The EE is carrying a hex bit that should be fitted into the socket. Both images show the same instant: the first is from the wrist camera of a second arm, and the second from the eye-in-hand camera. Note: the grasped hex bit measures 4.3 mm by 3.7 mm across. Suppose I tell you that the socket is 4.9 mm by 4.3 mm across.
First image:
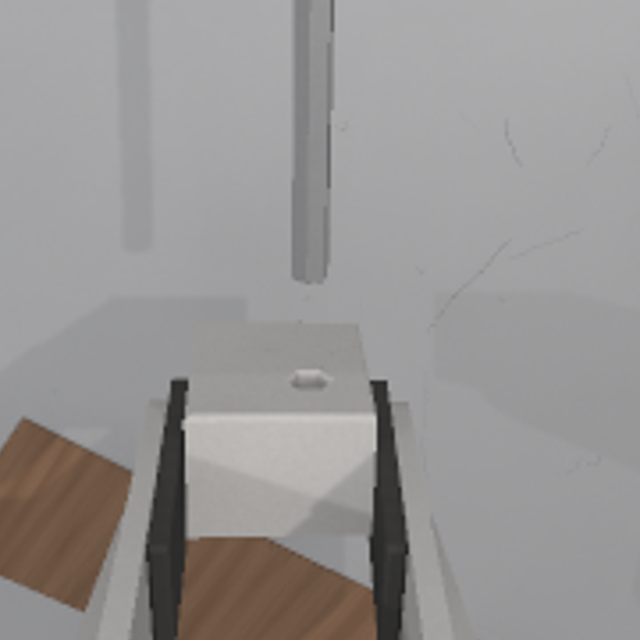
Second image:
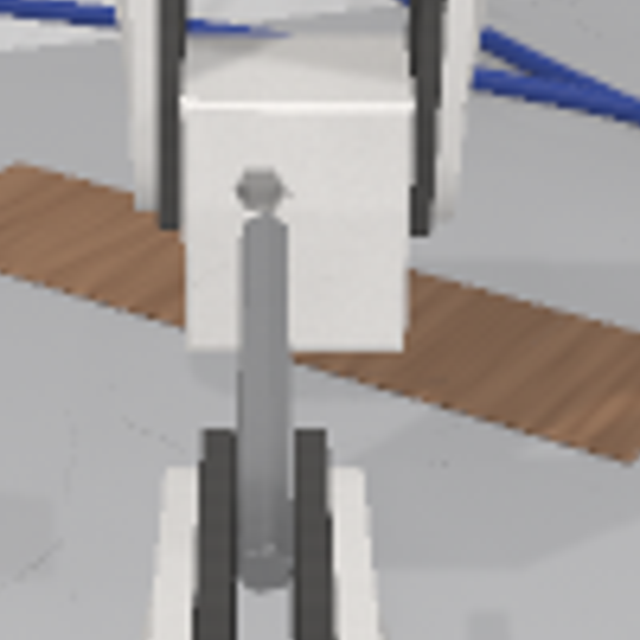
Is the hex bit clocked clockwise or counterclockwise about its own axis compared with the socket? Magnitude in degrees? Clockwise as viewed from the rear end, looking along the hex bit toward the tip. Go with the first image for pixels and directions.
Unclear from this view: probably between 9° clockwise and 29° counterclockwise. A closer look or another angle would help.
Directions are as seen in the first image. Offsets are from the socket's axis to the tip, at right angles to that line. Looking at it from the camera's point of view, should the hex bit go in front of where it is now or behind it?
behind
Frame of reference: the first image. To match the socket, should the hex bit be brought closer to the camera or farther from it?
Farther
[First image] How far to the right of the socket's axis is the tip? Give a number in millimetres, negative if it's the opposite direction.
-0.2
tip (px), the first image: (309, 278)
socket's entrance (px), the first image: (309, 379)
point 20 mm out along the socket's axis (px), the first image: (312, 220)
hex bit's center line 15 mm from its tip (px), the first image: (311, 146)
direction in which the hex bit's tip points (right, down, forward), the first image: [-0.04, 0.91, 0.42]
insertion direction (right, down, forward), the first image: [-0.05, 0.91, 0.42]
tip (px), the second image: (264, 230)
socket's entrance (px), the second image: (260, 195)
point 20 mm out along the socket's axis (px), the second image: (259, 301)
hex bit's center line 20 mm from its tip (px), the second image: (264, 350)
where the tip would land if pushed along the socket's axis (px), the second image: (264, 156)
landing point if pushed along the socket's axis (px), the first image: (307, 395)
